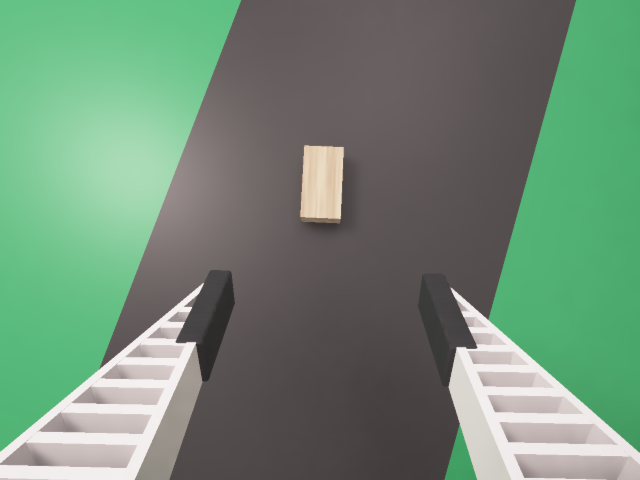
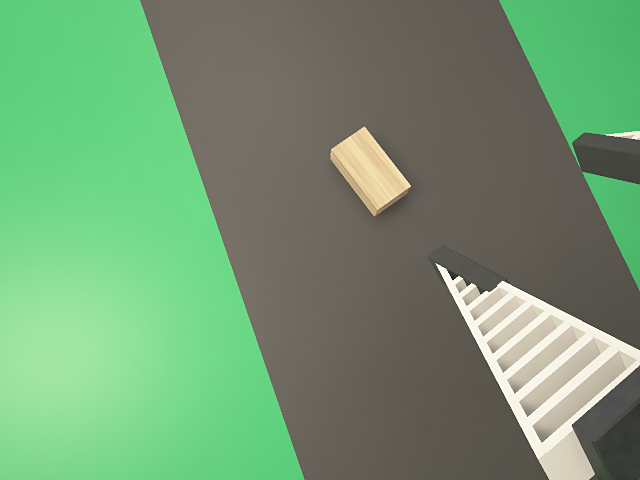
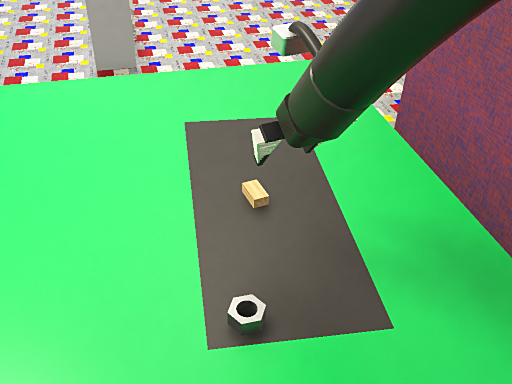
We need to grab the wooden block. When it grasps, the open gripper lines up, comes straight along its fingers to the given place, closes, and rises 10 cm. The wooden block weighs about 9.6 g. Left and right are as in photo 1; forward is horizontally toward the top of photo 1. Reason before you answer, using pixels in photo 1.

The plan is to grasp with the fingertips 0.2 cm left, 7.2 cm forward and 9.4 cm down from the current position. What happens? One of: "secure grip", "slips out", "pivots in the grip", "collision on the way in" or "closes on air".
Open fingertips: [270, 166] and [376, 167]
Their height above the table: 2.0 cm
Way in: clear.
Between the pads: nothing. They close 0.2 cm short of it.
Answer: closes on air
